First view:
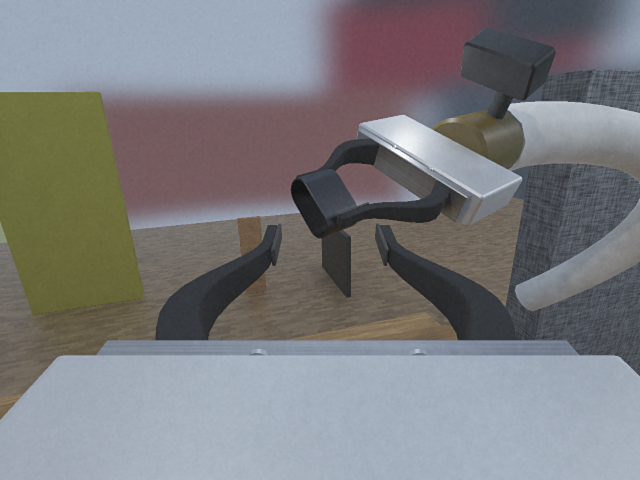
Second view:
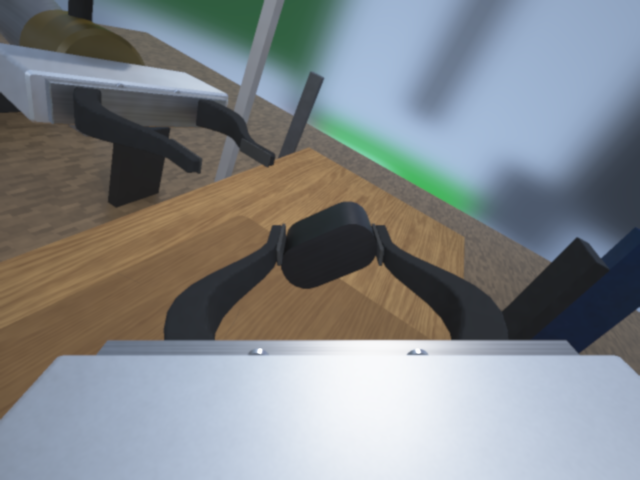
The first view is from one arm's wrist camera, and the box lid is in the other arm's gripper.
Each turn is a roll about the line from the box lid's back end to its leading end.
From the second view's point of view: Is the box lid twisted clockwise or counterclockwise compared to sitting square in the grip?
counterclockwise

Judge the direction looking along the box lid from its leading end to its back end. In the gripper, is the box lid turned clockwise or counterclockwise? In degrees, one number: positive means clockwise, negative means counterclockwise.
26

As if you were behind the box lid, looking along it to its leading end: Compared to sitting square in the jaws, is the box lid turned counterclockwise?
yes
